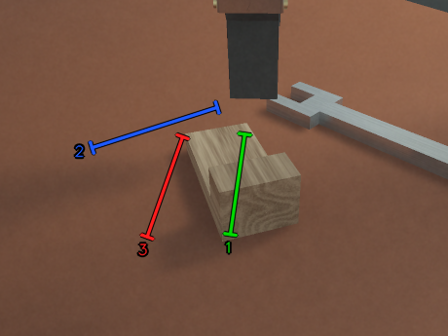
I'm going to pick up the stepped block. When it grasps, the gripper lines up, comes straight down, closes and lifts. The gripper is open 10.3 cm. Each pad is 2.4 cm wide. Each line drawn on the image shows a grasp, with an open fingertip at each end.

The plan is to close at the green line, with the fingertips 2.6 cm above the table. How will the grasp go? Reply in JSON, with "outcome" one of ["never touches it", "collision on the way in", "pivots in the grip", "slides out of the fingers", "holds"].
{"outcome": "holds"}
